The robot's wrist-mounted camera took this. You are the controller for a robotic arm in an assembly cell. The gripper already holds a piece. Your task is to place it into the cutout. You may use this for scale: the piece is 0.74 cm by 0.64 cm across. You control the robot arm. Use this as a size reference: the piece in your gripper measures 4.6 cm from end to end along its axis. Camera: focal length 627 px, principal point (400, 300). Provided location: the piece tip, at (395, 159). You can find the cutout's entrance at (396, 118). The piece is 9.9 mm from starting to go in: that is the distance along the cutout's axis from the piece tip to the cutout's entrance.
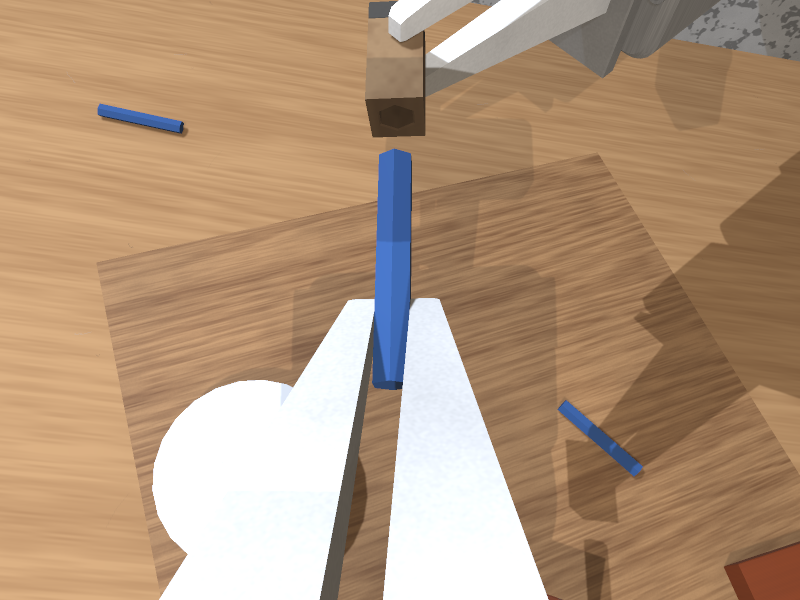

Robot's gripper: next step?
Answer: It's lined up and straight, so guide it straight in.
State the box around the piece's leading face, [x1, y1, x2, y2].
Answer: [379, 149, 411, 168]
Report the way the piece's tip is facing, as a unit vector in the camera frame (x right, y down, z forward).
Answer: [0.01, -0.93, 0.36]
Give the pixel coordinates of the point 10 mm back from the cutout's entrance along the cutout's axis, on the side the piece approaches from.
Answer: (395, 159)
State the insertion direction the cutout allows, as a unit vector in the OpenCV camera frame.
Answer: [0.01, -0.93, 0.36]
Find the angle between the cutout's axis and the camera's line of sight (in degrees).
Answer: 53
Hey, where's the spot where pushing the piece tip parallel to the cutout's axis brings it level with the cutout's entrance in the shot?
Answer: (396, 118)
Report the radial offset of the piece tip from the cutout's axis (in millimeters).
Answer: 0.0
